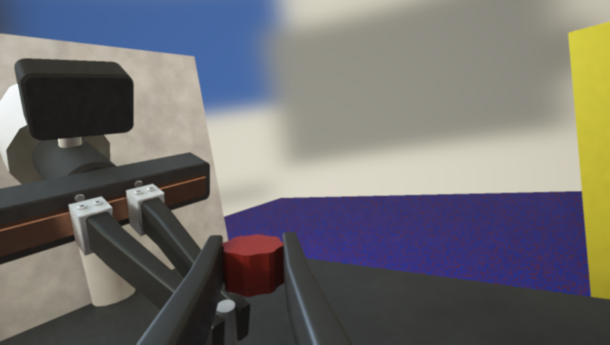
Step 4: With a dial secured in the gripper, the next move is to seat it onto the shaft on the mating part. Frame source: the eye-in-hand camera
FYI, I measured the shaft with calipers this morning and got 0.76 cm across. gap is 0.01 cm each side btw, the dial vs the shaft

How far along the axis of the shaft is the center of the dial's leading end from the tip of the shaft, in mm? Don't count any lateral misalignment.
10.4 mm

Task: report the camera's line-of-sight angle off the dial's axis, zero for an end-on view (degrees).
65°

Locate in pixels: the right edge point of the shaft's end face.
[235, 304]

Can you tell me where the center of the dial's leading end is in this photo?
[253, 282]

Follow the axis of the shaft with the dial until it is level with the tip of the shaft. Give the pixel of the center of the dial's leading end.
[254, 302]

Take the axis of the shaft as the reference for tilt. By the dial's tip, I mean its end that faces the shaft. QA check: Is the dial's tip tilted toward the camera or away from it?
The tip is tilted 11° toward the camera.

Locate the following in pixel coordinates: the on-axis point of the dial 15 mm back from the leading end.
[253, 247]

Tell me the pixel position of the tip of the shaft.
[225, 305]

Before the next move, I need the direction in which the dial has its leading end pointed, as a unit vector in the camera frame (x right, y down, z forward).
[0.00, 0.99, 0.12]

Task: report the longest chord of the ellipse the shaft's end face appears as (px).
19 px

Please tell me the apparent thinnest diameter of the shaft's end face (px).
12 px
